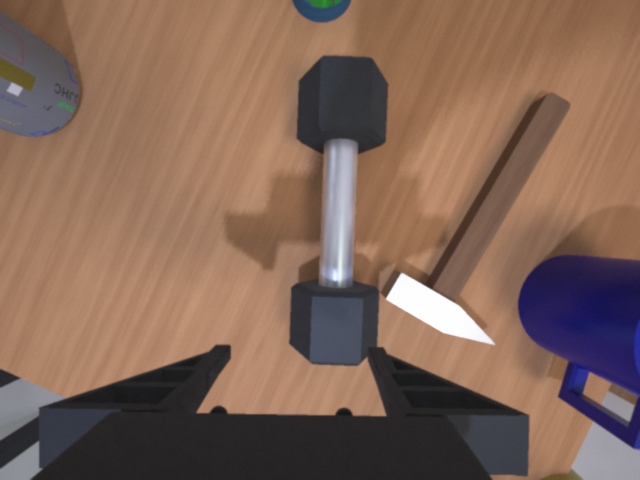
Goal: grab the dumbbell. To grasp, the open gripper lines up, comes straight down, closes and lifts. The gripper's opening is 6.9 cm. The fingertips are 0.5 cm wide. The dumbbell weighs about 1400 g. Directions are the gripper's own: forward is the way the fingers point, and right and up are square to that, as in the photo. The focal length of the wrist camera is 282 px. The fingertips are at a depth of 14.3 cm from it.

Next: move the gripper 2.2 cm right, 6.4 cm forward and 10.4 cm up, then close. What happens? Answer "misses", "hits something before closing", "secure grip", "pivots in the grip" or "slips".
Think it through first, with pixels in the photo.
Open fingertips: [291, 173] and [385, 175]
Their height above the table: 2.3 cm
Way in: clear.
The fingers overlap it by 1.6 cm from their tips.
Width at the pads: 2.3 cm
Once gripped, the pads press on it head-on.
Weight: about 1400 g
Center of mass: [338, 214], 3.0 cm horizontally from the middle of where it's gripped
That's more twist than the pads can resist.
Answer: pivots in the grip

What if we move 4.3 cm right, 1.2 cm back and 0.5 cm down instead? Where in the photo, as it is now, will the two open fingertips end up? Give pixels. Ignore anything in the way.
[316, 375] and [464, 377]

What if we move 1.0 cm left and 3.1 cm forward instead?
[230, 331] and [342, 332]

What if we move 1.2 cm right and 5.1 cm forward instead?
[272, 321] and [373, 323]

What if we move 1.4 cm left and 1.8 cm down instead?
[202, 386] and [338, 388]
